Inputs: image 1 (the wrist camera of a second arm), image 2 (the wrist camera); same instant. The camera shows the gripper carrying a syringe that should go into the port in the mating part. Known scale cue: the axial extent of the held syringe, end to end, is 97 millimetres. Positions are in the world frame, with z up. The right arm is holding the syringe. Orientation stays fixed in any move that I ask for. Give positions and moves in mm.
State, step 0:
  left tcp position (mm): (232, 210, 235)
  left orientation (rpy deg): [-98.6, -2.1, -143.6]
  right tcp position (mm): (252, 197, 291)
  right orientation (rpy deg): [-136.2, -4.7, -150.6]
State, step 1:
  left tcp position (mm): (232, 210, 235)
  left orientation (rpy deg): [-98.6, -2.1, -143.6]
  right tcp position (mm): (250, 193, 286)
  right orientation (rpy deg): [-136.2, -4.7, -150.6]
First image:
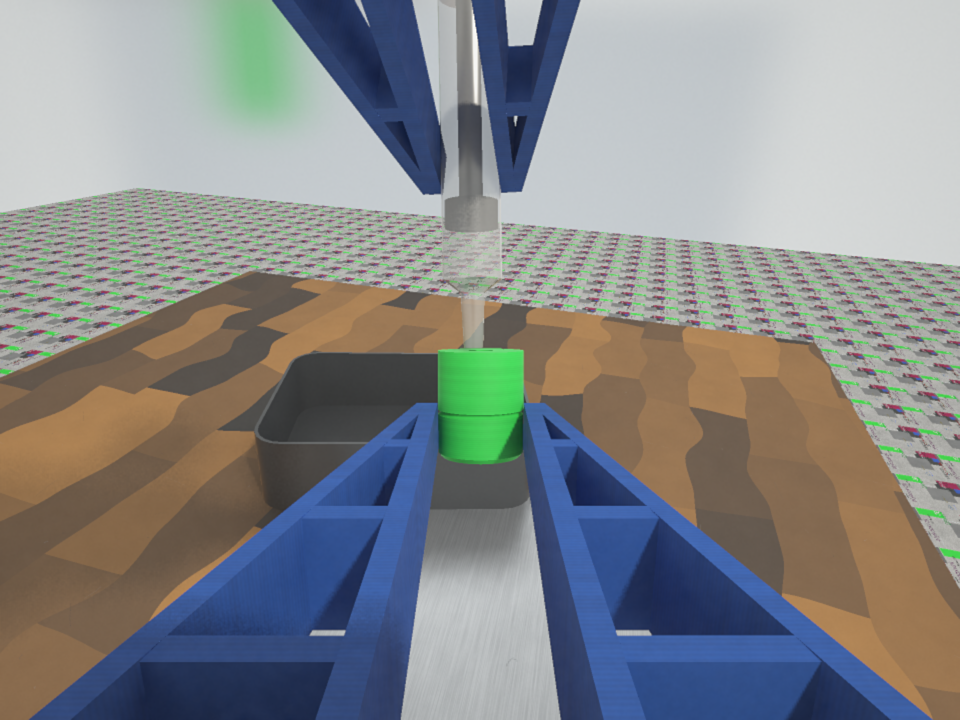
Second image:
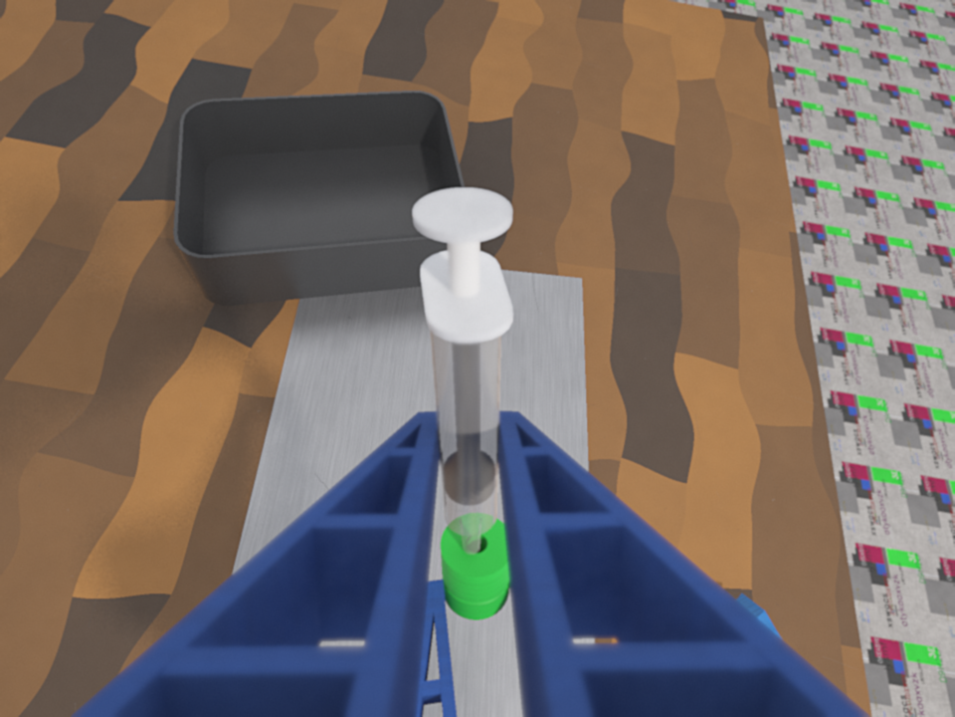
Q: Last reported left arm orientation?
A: [-98.6, -2.1, -143.6]
